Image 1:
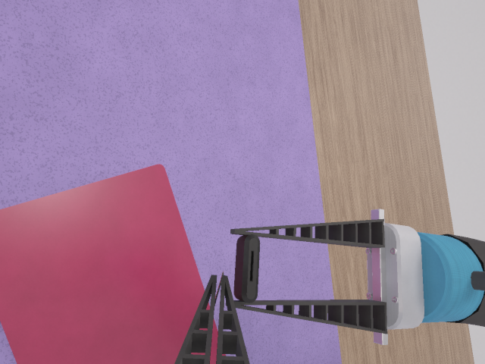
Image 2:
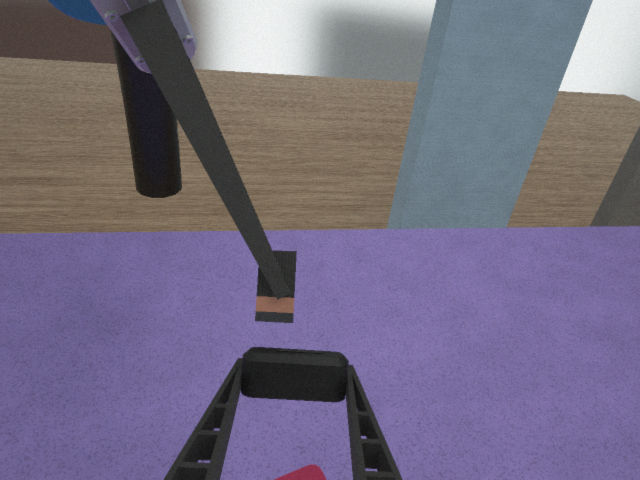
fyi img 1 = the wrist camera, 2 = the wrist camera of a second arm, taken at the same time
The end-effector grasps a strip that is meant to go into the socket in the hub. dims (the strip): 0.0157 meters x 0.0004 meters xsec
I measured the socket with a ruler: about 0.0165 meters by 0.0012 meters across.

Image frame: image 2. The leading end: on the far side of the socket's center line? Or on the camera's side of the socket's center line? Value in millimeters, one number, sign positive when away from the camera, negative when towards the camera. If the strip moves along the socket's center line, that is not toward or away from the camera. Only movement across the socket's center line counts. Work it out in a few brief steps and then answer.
Image 2: leading end at (273, 322), socket at (299, 351)
Image 1: leading end at (219, 285), socket at (252, 266)
Let g be the gap along the axis, d the offset away from image 2's camera, and s the offset to the right in image 2
s ≈ -10.5 mm
In image 2 it looks 10.9 mm out along the axis: 0.92 g + 0.39 d + 0.01 s = 10.9
In image 1 it looks -16.7 mm out along the axis: 0.37 g - 0.93 d - 0.05 s = -16.7
Solving: g = 3.5 mm, d = 19.9 mm
Answer: 19.9
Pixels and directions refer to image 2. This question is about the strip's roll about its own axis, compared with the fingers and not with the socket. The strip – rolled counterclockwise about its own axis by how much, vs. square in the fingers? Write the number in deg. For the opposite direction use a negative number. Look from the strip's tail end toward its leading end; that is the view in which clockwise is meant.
-12
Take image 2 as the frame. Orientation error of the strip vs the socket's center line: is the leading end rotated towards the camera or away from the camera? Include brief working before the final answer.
If it were straight, the strip would be seen about 70° from end-on
It's seen about 87° from end-on
Its tail end leans 87 - 70 = 17° away from the camera, so its leading end points towards the camera
Answer: towards
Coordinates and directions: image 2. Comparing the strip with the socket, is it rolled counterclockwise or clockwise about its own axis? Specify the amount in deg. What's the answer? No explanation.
12 degrees clockwise
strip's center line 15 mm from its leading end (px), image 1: (218, 288)
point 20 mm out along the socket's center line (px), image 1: (266, 267)
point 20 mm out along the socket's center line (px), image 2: (303, 298)
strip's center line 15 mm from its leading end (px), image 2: (276, 284)
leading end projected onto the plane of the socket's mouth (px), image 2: (273, 330)
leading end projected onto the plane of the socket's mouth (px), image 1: (217, 285)
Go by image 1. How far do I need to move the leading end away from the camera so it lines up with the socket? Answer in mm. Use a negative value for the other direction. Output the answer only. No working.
18.3
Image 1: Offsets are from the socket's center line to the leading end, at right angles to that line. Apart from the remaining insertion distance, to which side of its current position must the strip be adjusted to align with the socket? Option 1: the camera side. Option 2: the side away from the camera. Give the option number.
2
